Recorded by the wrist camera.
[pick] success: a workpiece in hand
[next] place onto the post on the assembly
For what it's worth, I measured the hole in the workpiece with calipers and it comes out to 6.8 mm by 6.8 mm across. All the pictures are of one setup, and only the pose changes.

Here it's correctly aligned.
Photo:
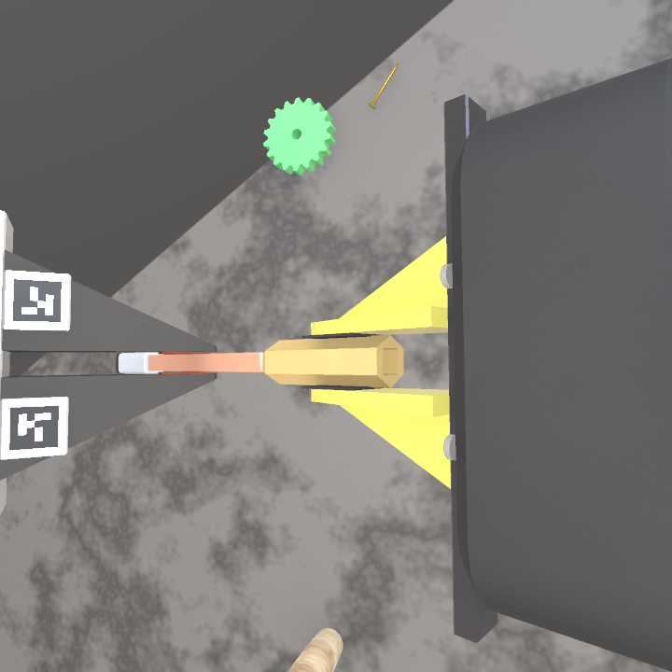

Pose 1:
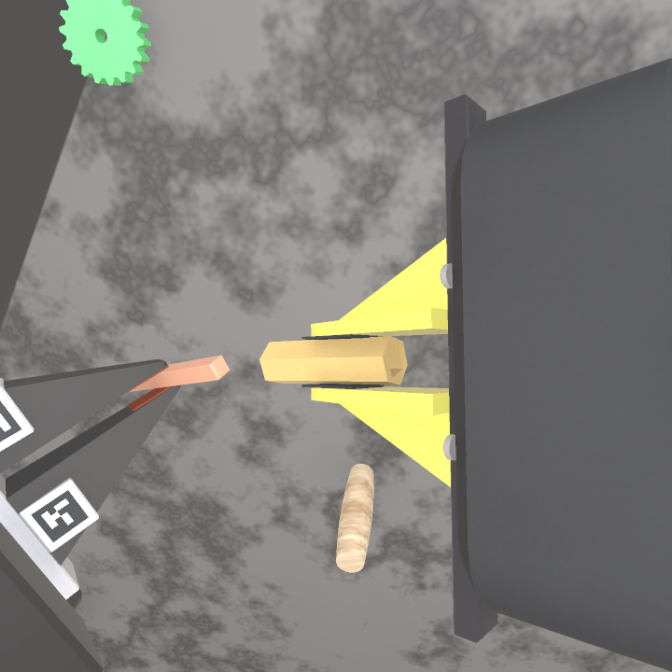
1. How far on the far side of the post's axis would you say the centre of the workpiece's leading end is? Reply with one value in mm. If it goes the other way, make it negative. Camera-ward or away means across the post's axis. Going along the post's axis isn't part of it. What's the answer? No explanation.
0
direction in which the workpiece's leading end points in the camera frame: [-0.82, 0.04, 0.58]
